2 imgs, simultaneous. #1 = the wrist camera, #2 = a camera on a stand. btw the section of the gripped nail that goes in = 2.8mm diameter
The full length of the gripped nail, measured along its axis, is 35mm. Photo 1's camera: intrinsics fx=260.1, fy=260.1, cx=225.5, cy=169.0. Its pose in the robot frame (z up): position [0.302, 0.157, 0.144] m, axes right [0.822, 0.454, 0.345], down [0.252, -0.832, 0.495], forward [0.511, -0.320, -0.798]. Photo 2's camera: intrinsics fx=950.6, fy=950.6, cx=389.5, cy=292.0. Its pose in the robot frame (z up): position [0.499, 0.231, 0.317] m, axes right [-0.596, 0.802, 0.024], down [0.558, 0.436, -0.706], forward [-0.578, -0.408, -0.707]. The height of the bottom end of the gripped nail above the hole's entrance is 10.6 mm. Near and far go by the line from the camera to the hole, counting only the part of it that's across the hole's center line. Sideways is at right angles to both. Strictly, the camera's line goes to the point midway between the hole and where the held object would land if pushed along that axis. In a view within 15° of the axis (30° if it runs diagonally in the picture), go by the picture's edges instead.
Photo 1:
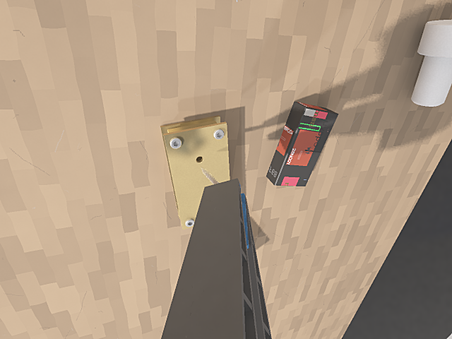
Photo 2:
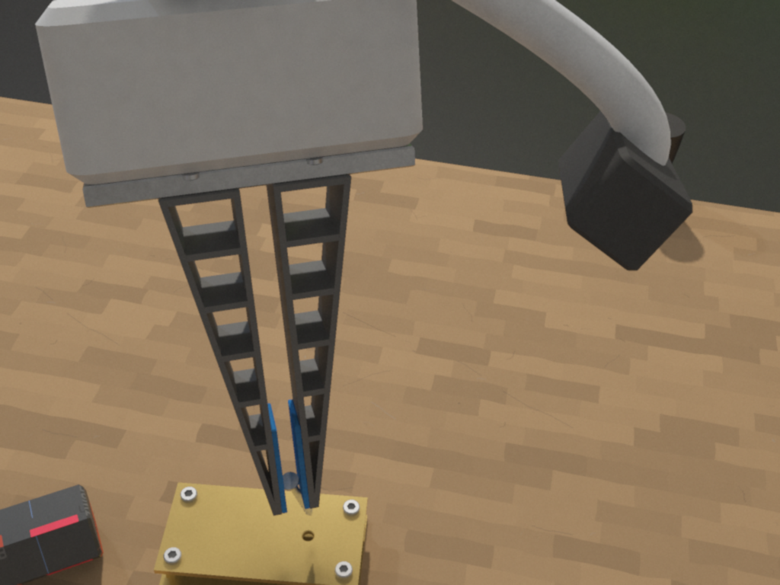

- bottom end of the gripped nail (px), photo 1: (201, 167)
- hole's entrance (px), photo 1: (199, 159)
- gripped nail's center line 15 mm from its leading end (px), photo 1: (215, 182)
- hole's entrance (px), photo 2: (308, 535)
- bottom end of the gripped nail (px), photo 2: (311, 515)
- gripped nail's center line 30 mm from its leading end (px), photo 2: (292, 485)
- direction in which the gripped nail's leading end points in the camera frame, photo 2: [0.14, 0.52, 0.84]
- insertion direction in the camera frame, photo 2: [-0.02, 0.71, 0.71]
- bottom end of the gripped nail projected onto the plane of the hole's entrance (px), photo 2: (312, 531)
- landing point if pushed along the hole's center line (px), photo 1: (196, 158)
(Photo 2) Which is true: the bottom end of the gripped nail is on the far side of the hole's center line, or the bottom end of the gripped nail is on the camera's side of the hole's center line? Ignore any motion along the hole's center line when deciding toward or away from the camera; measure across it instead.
far side
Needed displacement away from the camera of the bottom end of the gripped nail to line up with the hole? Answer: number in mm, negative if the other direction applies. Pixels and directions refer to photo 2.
-1.7
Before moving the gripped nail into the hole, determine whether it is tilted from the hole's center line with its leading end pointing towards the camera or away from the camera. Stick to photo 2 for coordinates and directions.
away
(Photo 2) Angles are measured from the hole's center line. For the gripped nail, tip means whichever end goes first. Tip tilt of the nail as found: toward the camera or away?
As found, the tip is tilted 12° away from the camera.
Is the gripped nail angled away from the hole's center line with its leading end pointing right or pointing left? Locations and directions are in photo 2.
right
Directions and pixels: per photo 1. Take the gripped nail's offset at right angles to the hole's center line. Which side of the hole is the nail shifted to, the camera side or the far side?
The camera side, 1.9 mm.
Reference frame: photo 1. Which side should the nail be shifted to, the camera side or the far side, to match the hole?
The far side, 1.9 mm.
